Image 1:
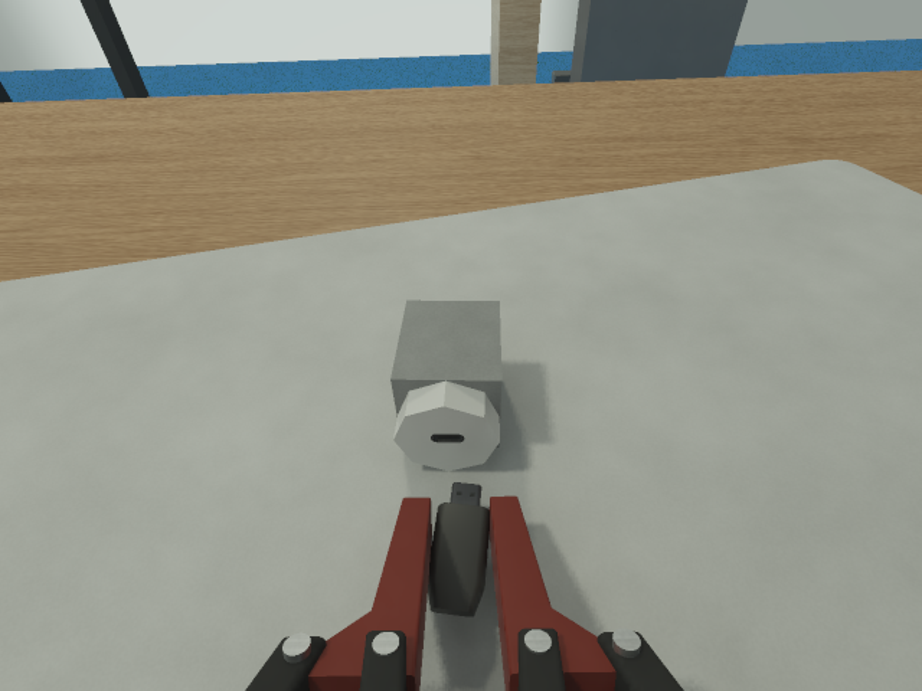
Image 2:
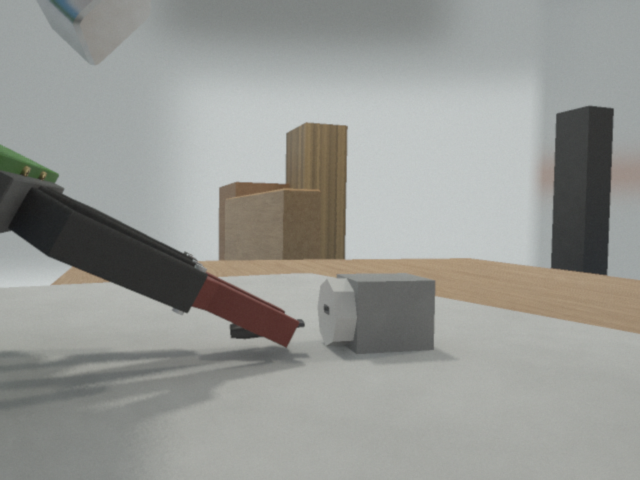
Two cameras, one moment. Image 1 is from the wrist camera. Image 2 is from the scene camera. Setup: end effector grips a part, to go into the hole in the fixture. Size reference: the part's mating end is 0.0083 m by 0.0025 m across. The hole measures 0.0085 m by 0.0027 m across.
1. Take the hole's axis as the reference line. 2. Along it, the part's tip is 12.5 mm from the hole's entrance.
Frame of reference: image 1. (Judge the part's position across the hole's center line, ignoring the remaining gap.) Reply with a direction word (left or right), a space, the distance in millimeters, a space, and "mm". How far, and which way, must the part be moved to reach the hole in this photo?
left 6.4 mm

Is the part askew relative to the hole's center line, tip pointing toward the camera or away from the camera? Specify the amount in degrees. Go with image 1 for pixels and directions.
Toward, 6 degrees

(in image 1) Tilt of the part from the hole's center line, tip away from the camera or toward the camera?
Toward

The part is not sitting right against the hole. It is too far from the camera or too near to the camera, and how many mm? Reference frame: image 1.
Too far from the camera, by 4.2 mm.

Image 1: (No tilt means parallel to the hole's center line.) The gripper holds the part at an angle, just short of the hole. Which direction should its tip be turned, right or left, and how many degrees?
Left, 4 degrees
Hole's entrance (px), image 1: [447, 438]
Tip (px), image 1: [467, 484]
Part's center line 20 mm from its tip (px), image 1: [458, 558]
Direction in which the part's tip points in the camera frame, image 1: [0.12, -0.74, 0.66]
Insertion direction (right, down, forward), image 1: [0.04, -0.68, 0.74]
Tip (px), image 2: [303, 322]
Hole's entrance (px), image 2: [326, 309]
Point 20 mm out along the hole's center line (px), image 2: [284, 310]
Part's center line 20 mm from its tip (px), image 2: [258, 328]
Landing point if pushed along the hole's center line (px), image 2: [330, 321]
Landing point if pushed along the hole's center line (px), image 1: [468, 448]

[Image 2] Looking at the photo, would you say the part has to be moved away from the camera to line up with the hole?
Yes

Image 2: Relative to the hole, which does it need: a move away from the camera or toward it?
away
